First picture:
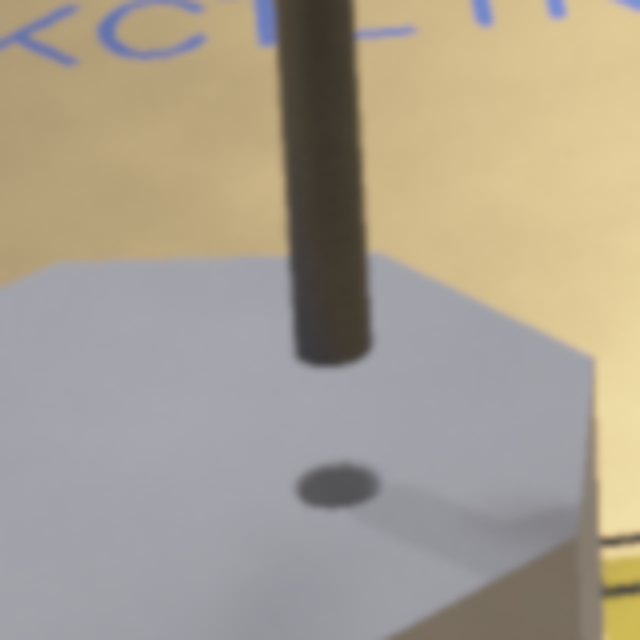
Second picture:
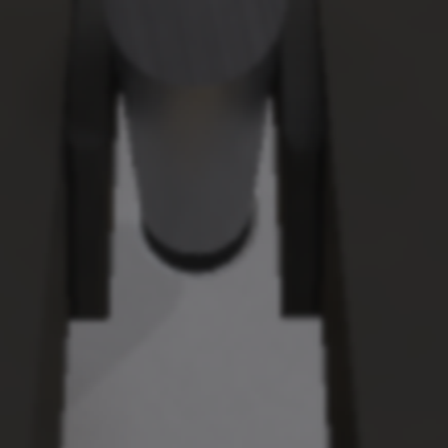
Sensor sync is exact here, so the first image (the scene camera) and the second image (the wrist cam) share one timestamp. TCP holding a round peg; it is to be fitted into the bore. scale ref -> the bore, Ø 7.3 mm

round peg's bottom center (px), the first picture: [333, 348]
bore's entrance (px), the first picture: [339, 484]
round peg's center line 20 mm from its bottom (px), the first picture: [321, 140]
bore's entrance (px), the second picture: [196, 215]
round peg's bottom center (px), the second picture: [196, 195]
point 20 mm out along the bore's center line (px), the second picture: [196, 180]
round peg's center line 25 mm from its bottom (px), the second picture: [196, 140]
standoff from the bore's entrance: 13 mm
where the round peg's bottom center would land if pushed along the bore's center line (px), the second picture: [196, 217]
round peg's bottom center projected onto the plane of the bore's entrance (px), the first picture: [340, 484]

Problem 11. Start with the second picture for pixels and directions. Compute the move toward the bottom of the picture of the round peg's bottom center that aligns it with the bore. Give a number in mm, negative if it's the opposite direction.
0

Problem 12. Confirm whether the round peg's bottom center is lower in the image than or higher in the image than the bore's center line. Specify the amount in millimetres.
0 mm
